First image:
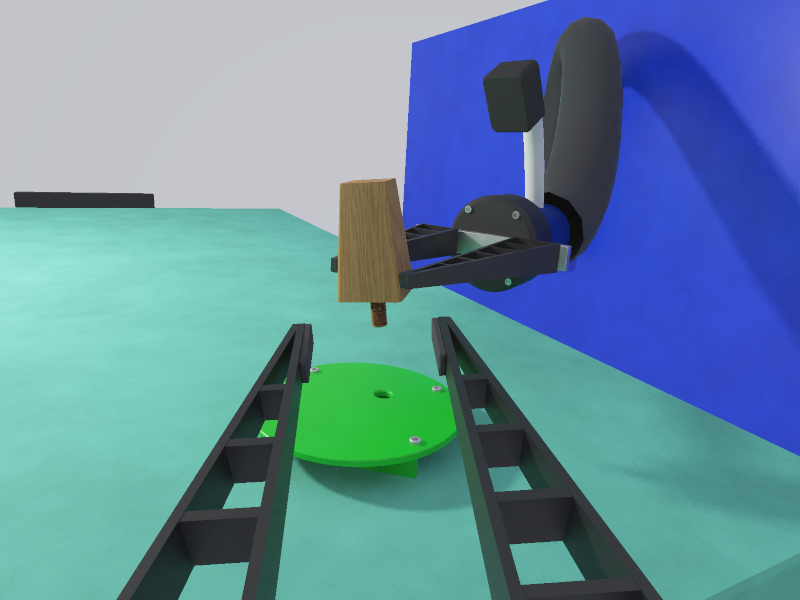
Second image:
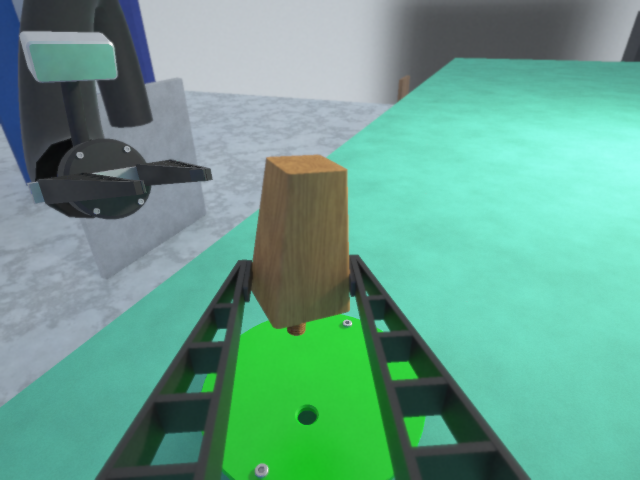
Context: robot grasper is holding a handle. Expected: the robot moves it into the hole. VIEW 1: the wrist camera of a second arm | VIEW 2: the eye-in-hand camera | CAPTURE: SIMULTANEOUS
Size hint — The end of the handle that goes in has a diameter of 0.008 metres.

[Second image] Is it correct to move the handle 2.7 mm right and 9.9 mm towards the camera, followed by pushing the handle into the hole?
Not yet. Swing the handle's top 5° left and 4° towards the camera, pivoting on its tip. Then make that move, and push it straight in.
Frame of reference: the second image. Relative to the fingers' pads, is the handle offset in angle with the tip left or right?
left
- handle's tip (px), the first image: [379, 325]
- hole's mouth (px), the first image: [383, 394]
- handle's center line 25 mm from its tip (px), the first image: [375, 276]
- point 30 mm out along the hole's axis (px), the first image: [386, 341]
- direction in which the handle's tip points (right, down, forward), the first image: [0.06, 0.96, 0.28]
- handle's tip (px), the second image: [296, 330]
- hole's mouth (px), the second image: [306, 414]
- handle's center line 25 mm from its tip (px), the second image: [299, 278]
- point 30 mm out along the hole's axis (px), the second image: [304, 368]
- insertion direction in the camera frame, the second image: [0.02, 0.86, 0.51]
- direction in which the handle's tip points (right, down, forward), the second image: [-0.07, 0.90, 0.44]
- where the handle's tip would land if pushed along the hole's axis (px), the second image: [300, 396]
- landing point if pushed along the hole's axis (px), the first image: [375, 401]
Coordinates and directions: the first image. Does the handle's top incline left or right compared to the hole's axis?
left
